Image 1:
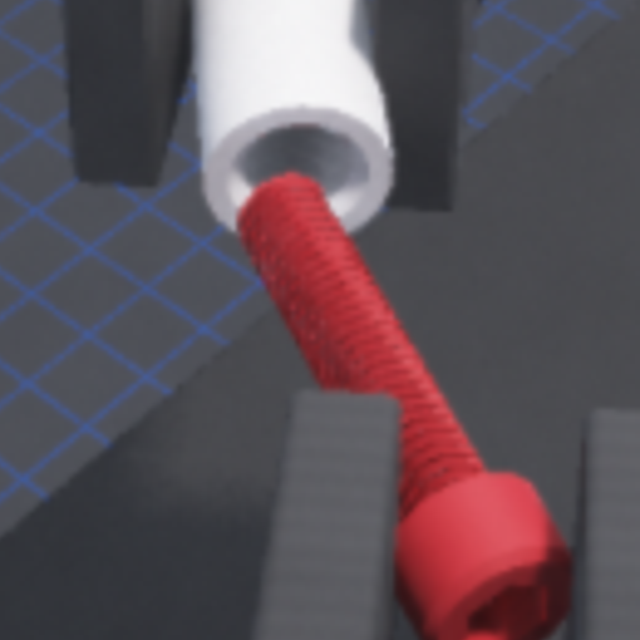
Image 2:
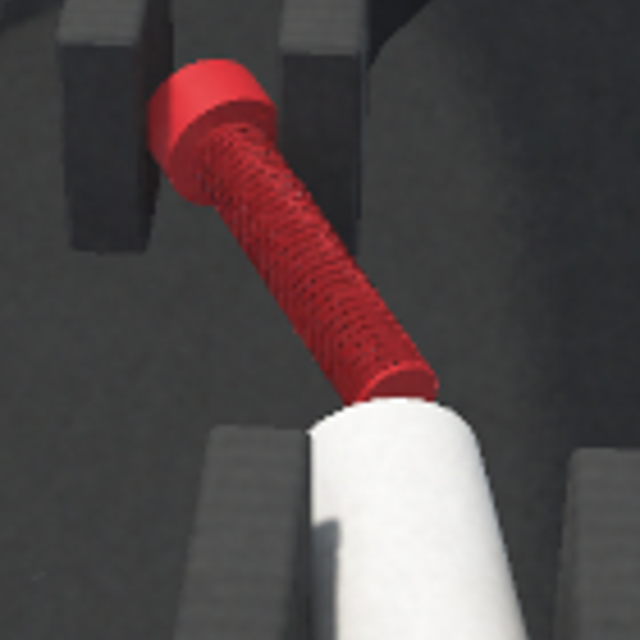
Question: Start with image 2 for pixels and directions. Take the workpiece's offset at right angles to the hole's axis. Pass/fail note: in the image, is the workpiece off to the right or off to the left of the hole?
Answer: Off to the right

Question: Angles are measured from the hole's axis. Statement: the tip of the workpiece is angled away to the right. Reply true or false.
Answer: true

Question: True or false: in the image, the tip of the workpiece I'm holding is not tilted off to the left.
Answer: True

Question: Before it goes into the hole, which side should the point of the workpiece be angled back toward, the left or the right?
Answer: It should be angled back toward the left.

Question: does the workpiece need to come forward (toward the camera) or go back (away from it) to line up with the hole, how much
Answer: back, 0.9 mm
